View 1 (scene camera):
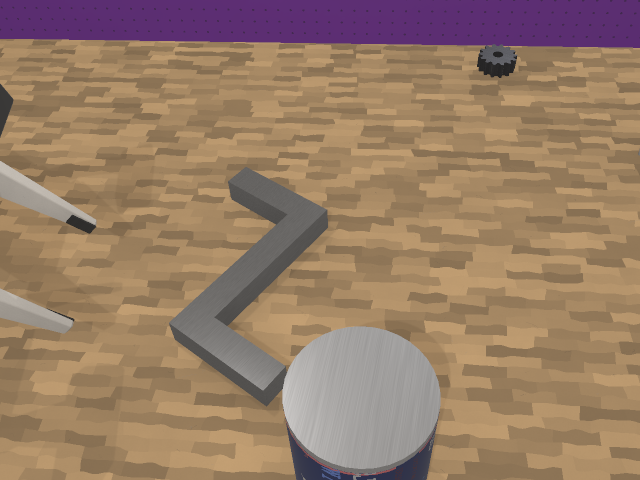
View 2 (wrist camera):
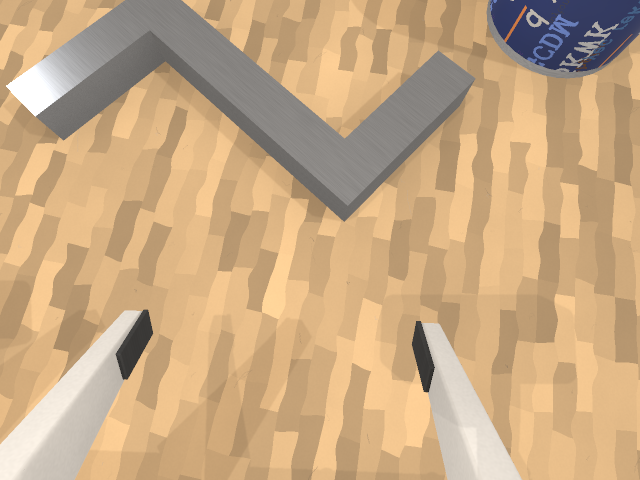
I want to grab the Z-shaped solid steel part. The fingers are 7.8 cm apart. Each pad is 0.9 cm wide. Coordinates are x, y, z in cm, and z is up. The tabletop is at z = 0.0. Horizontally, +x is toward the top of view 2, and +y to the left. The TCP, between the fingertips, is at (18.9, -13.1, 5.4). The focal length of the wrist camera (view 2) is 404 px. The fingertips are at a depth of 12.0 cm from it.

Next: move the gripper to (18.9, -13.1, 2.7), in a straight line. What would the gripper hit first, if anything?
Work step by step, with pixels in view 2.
Path of the gripper's tip: (282, 326) to (288, 331)
Height above the table: 5.4 cm to 2.7 cm
Nothing is in the way.
Answer: Nothing

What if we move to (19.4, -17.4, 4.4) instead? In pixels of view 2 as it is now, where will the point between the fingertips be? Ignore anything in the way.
(417, 314)

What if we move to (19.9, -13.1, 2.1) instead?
(289, 305)

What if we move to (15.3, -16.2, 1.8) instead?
(372, 436)

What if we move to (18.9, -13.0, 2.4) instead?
(286, 332)

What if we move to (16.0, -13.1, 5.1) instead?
(280, 431)

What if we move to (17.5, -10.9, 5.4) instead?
(201, 376)

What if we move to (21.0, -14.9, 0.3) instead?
(333, 286)

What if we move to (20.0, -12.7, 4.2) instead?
(273, 295)
